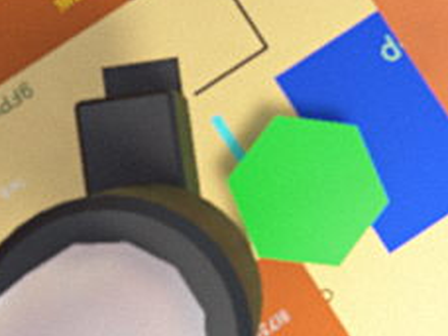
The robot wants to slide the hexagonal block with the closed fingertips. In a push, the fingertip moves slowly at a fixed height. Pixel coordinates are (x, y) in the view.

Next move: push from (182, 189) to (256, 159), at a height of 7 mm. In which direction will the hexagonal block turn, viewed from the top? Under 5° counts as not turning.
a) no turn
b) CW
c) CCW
b

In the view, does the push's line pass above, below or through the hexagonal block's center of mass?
Above it

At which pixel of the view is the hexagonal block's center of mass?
(307, 189)
